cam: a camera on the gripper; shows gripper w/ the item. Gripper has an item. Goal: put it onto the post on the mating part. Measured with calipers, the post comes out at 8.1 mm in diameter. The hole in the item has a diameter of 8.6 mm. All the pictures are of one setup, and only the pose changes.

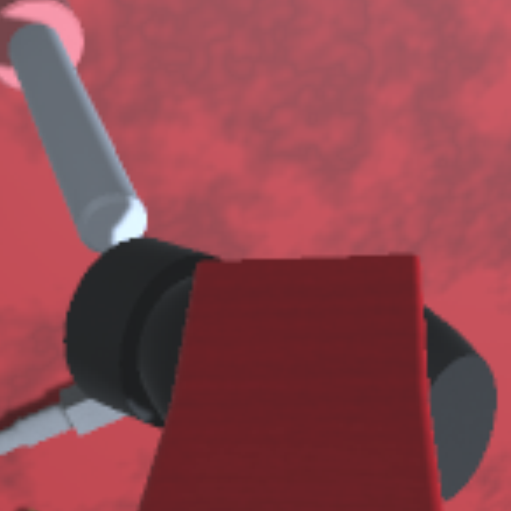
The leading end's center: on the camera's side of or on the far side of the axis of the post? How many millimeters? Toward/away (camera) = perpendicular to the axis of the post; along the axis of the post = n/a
1.0 mm to the far side
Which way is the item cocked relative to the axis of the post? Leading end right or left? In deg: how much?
32 degrees left
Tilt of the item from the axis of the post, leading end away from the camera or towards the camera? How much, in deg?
2 degrees away
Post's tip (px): x=113, y=227

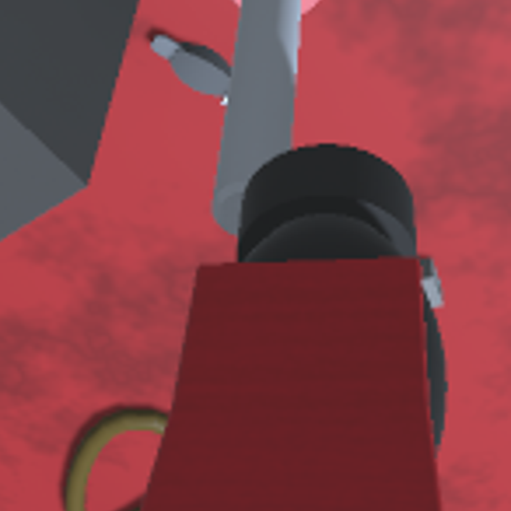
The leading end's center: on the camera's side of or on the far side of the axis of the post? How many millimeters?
1.6 mm to the camera's side
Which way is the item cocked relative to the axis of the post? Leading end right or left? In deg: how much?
0 degrees
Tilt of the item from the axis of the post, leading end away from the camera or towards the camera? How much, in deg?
0 degrees
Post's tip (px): x=248, y=215

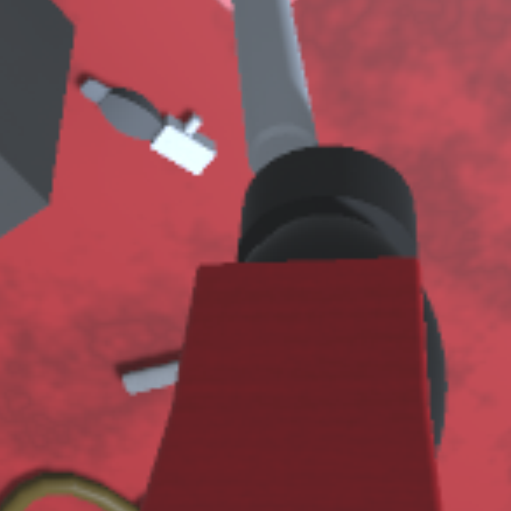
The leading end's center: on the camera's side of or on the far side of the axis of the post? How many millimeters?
1.7 mm to the far side
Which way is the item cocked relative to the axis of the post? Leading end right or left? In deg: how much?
8 degrees right
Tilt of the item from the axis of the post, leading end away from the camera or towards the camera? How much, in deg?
5 degrees towards
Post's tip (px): x=284, y=159
